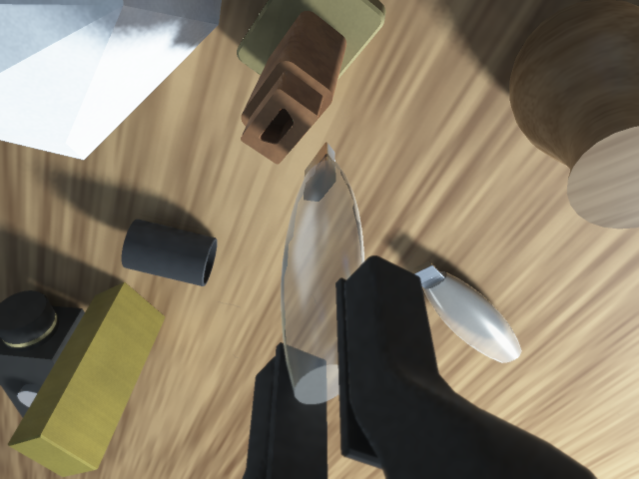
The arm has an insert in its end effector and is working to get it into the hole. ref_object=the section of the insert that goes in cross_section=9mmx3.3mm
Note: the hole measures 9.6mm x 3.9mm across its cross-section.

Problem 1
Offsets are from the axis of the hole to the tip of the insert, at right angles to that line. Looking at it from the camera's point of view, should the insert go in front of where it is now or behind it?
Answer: front
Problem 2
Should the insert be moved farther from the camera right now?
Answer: No
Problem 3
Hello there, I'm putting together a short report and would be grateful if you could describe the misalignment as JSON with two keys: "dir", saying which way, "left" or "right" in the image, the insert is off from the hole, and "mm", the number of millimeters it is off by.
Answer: {"dir": "right", "mm": 10.7}
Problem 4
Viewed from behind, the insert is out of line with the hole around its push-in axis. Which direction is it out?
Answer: Counterclockwise
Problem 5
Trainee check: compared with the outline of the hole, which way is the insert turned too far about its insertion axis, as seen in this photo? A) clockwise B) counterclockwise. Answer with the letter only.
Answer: B
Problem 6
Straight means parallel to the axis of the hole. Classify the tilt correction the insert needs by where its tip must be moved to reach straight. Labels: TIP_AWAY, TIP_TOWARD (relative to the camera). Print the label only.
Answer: TIP_TOWARD
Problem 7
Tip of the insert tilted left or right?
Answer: Left
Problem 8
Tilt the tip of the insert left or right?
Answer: Right
